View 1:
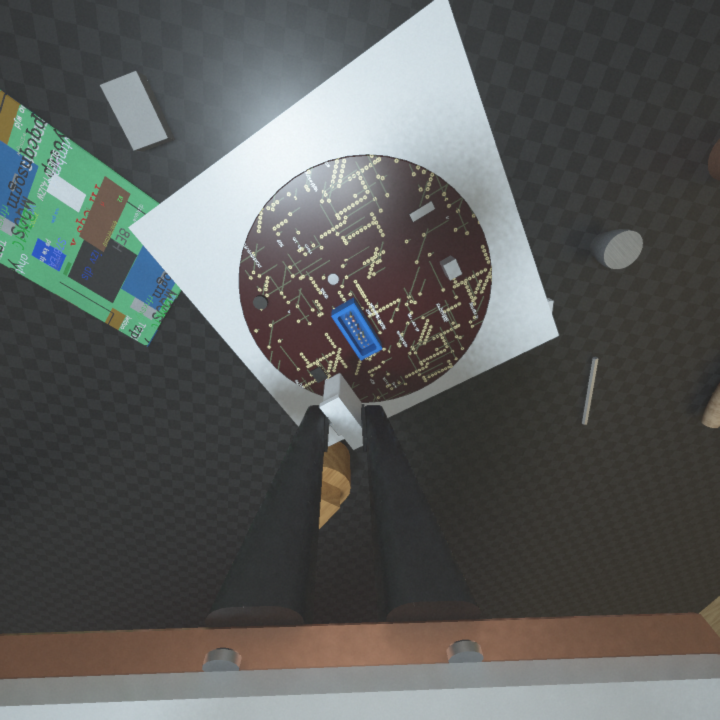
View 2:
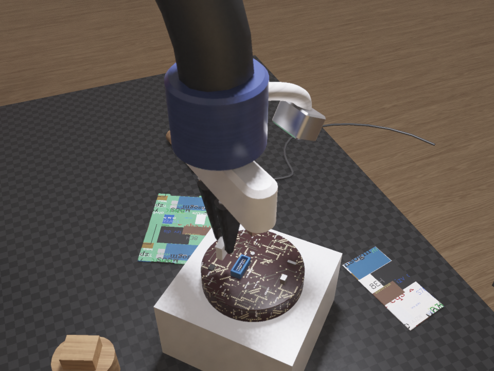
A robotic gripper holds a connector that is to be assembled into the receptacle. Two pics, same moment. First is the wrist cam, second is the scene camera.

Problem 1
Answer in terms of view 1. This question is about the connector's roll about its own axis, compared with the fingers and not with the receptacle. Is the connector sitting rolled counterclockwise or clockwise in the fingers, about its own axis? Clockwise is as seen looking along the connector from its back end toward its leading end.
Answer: counterclockwise

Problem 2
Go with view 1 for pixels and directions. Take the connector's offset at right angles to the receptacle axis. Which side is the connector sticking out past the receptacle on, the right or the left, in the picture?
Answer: left

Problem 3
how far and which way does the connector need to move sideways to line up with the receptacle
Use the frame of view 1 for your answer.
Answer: 5.1 mm right

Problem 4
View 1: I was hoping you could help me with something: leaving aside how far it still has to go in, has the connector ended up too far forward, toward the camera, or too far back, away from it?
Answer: back

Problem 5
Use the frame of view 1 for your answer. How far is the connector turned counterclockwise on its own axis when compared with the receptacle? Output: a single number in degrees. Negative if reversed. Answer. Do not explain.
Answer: 0

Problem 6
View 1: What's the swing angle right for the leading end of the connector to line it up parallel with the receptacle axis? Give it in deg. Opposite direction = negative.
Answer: 0
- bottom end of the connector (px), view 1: (346, 395)
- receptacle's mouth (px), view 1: (357, 333)
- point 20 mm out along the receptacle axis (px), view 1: (359, 356)
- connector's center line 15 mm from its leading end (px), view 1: (346, 421)
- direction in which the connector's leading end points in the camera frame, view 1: [-0.04, -0.47, 0.88]
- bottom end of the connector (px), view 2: (224, 252)
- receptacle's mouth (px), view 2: (240, 263)
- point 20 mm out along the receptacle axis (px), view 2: (240, 249)
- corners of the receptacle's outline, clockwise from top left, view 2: (241, 255), (248, 257), (239, 272), (232, 269)
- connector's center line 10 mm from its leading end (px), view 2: (223, 245)
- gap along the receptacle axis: 21.4 mm
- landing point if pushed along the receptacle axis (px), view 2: (224, 267)
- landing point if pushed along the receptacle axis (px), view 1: (346, 367)

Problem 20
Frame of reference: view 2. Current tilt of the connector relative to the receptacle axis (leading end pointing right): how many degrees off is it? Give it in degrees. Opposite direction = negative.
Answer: 0

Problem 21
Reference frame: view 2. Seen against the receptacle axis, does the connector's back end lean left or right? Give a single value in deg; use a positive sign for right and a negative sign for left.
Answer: 0
